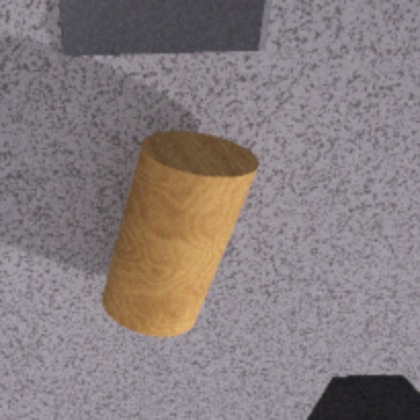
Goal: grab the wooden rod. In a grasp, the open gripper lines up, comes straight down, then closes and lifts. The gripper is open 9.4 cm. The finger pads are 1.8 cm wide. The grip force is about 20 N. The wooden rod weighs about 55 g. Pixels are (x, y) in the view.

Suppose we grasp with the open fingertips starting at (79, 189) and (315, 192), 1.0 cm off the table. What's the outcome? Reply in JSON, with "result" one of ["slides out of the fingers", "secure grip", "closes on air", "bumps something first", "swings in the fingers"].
{"result": "secure grip"}
